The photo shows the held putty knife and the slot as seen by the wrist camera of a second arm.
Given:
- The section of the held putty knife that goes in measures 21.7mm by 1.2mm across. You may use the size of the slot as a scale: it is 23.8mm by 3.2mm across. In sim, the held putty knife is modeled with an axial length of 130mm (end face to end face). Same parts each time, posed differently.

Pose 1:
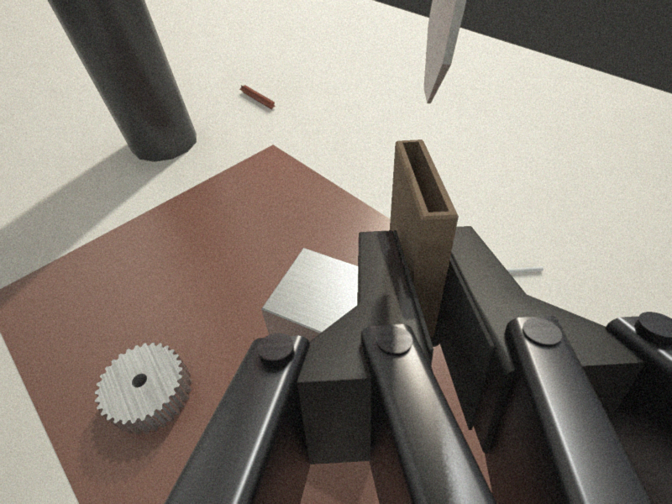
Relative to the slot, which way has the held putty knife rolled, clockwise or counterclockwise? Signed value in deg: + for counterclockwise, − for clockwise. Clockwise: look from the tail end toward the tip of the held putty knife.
-7
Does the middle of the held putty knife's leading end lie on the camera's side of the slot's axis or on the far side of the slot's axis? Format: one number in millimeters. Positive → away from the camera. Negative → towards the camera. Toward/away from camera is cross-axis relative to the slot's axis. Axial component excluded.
4.4
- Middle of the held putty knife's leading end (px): x=427, y=95
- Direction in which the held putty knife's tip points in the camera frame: [-0.05, 0.74, 0.67]

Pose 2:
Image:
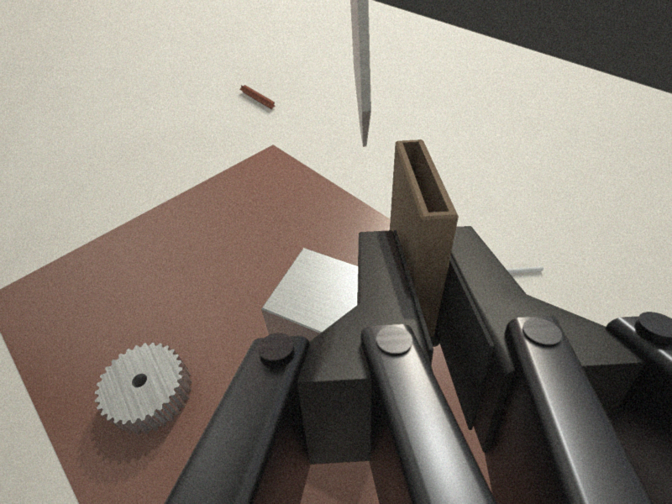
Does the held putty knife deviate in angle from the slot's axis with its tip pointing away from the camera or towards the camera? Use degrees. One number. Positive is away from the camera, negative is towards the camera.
-2
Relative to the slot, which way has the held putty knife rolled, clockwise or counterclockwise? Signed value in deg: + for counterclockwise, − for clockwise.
-1
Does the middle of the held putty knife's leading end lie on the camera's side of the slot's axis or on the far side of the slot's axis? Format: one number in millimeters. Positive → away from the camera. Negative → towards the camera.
-3.5
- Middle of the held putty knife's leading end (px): x=363, y=137
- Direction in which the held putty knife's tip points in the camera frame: [0.08, 0.78, 0.62]
